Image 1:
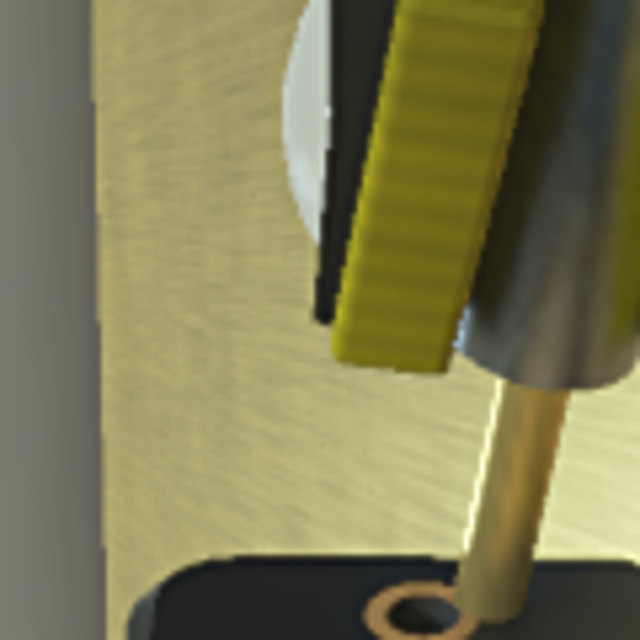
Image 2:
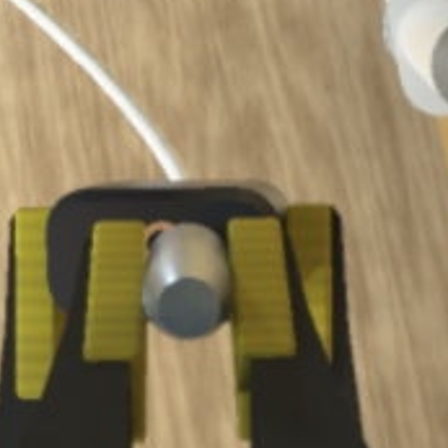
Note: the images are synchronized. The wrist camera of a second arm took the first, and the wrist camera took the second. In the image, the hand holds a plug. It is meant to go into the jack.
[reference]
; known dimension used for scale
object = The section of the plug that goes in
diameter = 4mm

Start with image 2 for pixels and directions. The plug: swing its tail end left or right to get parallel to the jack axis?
Left

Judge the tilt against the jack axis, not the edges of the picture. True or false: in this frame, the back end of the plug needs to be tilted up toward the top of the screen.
True

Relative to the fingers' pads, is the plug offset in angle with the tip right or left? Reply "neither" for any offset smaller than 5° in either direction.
neither

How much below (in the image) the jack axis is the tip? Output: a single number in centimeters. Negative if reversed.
-0.03
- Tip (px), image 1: [486, 607]
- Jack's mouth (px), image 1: [422, 615]
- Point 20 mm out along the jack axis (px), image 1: [423, 301]
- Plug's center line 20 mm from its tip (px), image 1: [550, 305]
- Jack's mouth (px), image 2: [162, 244]
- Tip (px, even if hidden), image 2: [187, 243]
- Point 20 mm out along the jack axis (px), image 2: [135, 260]
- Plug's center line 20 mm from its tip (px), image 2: [187, 266]
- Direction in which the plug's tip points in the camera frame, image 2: [0.00, -0.16, 0.99]
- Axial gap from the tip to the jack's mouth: 0.04 cm
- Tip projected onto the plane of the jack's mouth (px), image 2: [187, 243]
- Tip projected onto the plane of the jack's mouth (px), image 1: [486, 613]
